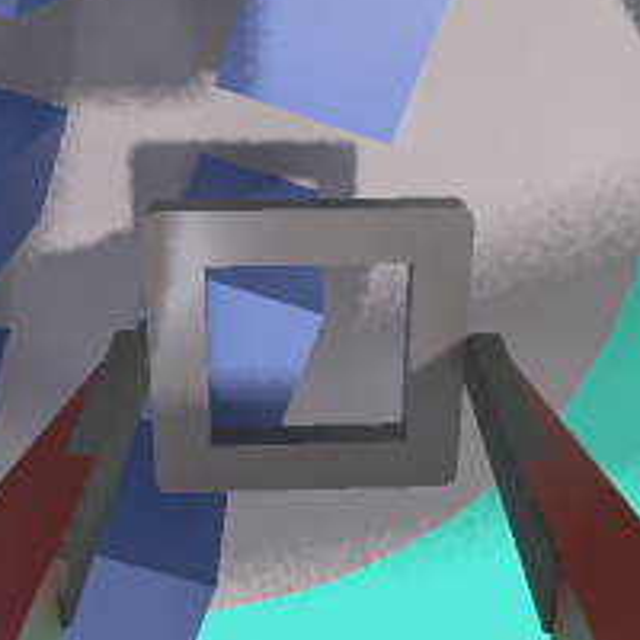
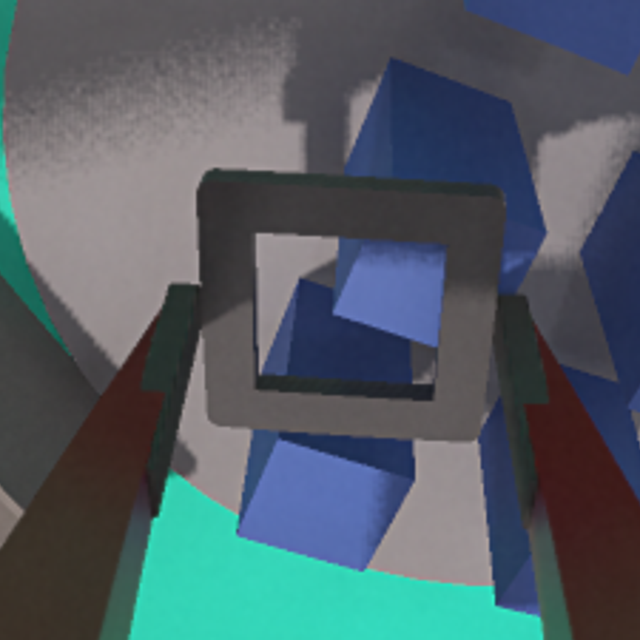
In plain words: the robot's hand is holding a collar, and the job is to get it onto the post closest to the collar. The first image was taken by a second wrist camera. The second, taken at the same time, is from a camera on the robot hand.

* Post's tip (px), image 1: (215, 362)
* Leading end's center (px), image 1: (307, 341)
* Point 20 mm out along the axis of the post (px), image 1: (200, 446)
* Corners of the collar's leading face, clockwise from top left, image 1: (145, 199), (468, 196), (450, 466), (160, 473)
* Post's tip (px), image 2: (438, 274)
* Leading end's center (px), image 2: (348, 305)
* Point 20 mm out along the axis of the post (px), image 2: (444, 346)
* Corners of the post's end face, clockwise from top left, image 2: (392, 177), (547, 233), (479, 361), (332, 313)
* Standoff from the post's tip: 2 mm
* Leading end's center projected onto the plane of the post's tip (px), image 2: (348, 297)
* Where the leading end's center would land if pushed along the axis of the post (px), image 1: (307, 333)
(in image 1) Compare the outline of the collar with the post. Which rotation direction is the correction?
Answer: Clockwise
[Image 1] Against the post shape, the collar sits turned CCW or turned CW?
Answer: CCW
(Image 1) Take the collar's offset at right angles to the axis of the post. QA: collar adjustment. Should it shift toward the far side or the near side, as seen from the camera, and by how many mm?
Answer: Far side, 6 mm
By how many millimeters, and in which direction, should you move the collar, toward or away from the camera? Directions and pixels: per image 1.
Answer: 6 mm away from the camera
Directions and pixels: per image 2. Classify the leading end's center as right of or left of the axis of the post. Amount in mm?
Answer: Left, 14 mm
